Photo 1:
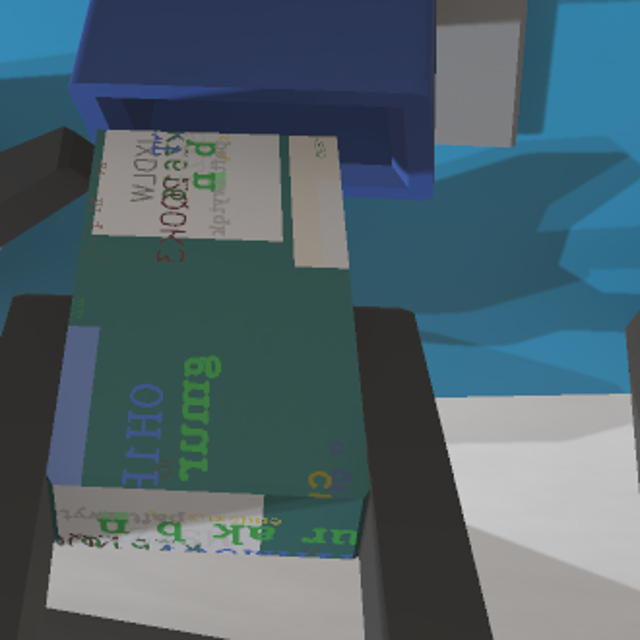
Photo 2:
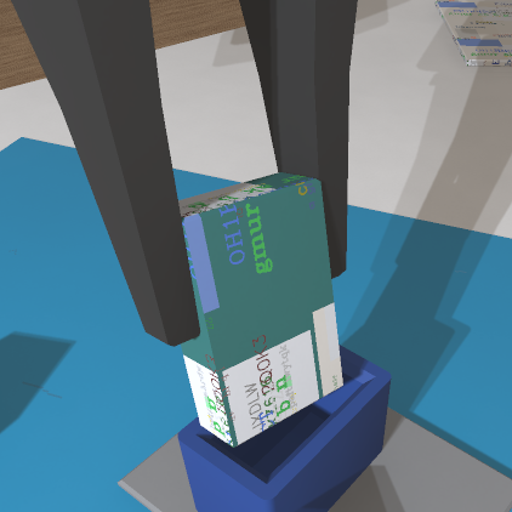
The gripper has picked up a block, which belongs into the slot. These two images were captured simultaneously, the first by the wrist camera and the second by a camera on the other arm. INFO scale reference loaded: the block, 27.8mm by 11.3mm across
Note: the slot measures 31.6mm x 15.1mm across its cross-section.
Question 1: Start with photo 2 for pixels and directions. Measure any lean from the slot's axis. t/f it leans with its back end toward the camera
false

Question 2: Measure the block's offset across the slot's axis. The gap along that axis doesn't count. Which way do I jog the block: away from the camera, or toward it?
away

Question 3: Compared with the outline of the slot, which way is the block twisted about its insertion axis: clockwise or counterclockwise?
It's twisted clockwise.

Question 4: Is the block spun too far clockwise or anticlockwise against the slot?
clockwise

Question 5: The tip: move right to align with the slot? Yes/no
Yes

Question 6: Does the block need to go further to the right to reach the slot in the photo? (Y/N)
Y
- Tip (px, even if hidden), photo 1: (215, 164)
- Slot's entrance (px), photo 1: (255, 143)
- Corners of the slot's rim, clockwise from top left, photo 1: (115, 106), (385, 116), (391, 180), (142, 167)
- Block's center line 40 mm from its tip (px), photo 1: (207, 483)
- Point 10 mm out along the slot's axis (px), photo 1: (245, 220)
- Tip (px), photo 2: (274, 406)
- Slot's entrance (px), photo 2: (290, 404)
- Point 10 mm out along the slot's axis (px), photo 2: (288, 371)
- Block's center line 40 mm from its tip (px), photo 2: (240, 213)
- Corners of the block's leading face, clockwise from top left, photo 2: (205, 427), (308, 372), (339, 387), (234, 447)
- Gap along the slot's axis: 3 mm
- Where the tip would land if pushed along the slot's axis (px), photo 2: (275, 416)
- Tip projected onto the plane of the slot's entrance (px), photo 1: (219, 141)
